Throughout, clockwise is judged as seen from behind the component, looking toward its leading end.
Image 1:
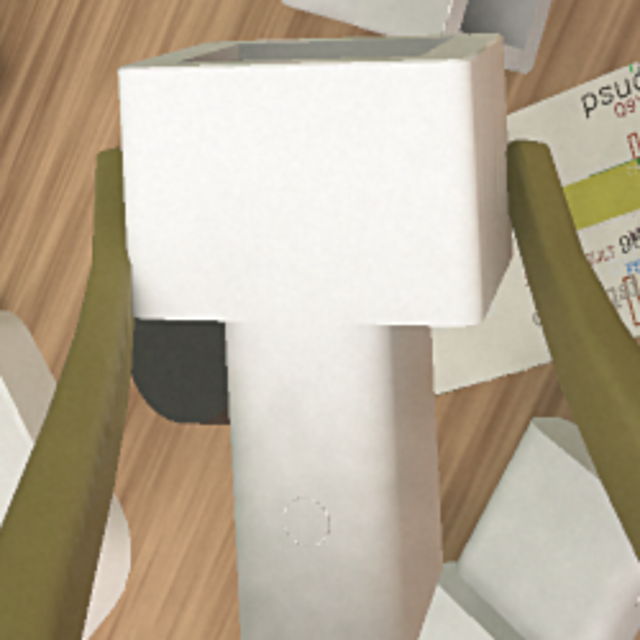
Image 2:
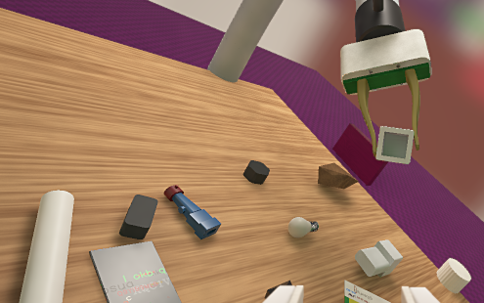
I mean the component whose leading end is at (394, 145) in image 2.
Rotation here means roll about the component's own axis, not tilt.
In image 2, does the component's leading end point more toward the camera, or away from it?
toward
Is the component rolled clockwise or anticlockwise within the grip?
anticlockwise
